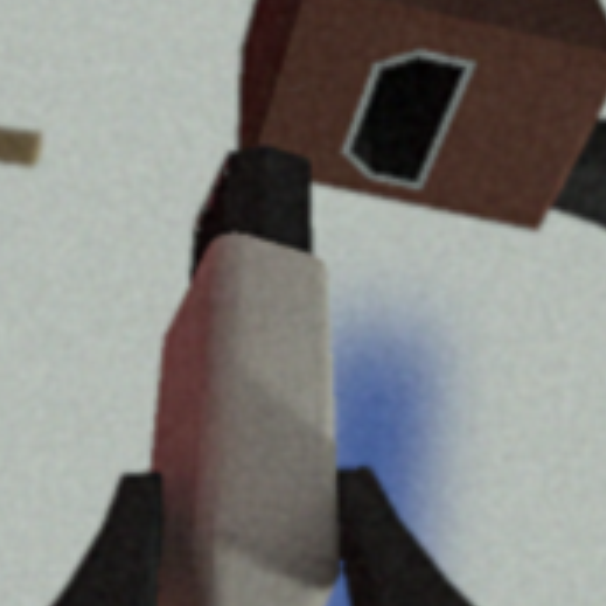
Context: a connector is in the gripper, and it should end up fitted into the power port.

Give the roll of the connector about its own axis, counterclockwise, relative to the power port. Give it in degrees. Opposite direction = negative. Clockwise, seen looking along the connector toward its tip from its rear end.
-7.1
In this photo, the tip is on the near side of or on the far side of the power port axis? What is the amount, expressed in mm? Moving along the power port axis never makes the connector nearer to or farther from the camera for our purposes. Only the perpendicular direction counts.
far side, 3 mm
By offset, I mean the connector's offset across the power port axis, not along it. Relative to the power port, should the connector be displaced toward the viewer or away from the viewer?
Toward the viewer
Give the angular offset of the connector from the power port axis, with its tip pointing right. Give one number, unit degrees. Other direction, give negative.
1.1
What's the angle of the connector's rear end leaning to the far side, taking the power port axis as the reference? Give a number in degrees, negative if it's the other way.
4.5
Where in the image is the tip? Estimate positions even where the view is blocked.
(246, 197)
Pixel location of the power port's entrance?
(402, 118)
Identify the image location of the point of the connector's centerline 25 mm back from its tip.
(241, 357)
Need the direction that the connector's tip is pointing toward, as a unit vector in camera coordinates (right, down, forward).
[0.04, -0.68, 0.73]
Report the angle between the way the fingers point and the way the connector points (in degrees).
29.4°
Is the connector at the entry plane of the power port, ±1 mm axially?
no
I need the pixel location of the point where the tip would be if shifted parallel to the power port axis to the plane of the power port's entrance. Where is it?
(247, 149)
